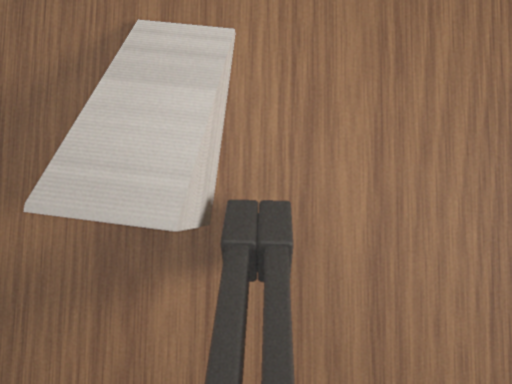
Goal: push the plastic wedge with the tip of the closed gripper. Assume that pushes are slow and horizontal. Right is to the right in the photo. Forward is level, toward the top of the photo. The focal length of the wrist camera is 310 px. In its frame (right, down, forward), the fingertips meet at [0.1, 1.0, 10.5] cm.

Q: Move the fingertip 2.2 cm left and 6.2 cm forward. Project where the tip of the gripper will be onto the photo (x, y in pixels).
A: [196, 46]

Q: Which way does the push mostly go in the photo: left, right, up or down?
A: up

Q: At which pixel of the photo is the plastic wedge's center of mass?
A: [156, 140]

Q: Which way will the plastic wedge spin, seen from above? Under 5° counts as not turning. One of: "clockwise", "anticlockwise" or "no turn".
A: anticlockwise
